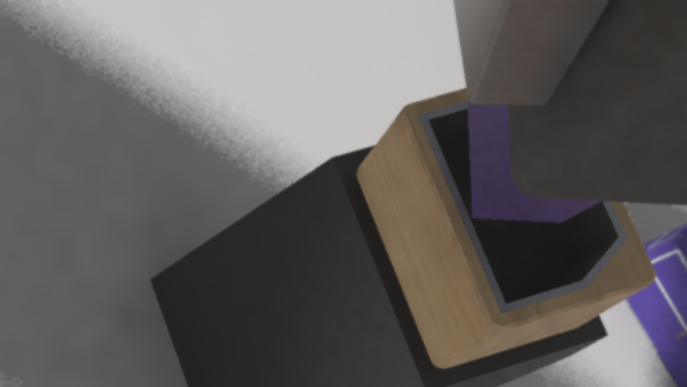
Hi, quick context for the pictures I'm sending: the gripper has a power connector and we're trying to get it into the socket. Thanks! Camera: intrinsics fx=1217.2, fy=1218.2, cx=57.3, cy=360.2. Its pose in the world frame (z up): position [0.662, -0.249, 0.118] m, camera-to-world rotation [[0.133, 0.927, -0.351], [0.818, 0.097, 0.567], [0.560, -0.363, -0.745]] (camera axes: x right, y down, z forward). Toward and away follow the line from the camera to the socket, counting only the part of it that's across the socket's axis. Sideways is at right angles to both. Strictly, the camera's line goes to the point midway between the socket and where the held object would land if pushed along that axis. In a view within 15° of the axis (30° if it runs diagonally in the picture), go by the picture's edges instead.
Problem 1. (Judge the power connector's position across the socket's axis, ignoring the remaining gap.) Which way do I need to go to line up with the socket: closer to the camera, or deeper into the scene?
Deeper into the scene.
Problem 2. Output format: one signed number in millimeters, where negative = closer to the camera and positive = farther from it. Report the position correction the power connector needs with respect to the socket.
3.4
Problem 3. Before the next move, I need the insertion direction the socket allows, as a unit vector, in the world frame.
[-0.11, 0.52, -0.85]
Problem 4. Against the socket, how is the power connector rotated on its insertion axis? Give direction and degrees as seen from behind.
Clockwise 19°
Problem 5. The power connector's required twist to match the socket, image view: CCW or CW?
CCW
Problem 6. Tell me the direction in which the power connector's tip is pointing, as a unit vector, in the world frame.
[-0.18, 0.51, -0.84]
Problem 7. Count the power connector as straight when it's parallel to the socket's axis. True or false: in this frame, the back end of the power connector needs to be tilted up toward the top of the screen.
True
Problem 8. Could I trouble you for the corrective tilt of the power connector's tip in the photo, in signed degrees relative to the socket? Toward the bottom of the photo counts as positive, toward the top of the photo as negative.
+3°
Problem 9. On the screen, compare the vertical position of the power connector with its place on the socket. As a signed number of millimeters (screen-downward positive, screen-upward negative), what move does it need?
+4.8 mm
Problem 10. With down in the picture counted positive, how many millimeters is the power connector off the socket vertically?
-4.8 mm
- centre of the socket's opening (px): (528, 191)
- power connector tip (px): (539, 115)
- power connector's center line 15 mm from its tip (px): (624, 45)
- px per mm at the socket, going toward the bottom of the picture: 9.5
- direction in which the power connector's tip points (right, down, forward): [-0.08, 0.19, 0.98]
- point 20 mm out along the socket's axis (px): (624, 107)
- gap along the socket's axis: 15.5 mm
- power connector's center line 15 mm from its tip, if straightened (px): (619, 34)
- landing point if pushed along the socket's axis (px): (475, 180)
